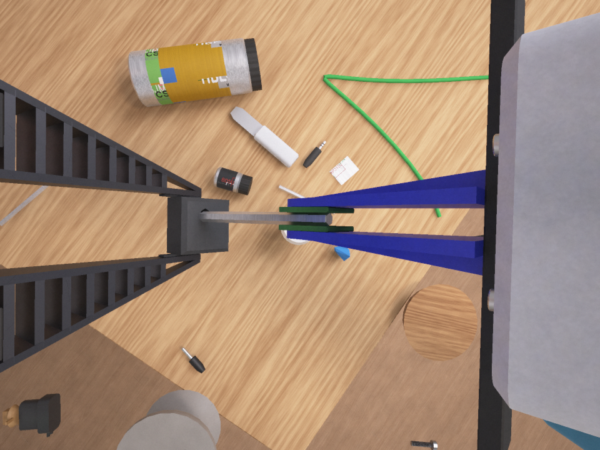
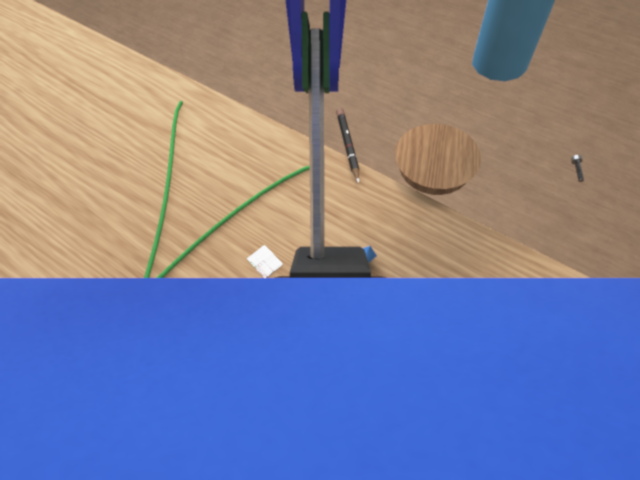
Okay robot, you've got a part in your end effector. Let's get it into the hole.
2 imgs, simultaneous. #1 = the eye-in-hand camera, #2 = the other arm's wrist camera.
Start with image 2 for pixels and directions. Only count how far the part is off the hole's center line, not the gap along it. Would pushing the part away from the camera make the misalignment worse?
No
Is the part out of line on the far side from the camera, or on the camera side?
On the camera side, 1.7 mm.
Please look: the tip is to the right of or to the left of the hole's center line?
Right
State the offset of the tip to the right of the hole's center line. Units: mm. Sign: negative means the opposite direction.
1.3
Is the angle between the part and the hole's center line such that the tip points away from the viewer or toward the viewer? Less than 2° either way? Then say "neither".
neither
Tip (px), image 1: [202, 216]
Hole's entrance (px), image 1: [205, 214]
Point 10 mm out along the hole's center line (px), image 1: [216, 214]
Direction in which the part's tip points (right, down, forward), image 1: [-0.77, -0.03, 0.64]
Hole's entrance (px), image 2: [314, 256]
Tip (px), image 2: [317, 257]
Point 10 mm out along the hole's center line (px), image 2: [313, 231]
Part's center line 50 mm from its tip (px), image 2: [316, 123]
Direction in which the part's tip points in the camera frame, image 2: [0.00, 0.97, 0.24]
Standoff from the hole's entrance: 0.1 mm
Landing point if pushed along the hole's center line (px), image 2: [317, 258]
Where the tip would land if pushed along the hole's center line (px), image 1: [202, 216]
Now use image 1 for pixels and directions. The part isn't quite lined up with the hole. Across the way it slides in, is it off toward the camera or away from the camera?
toward
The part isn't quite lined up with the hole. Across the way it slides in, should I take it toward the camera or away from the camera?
away
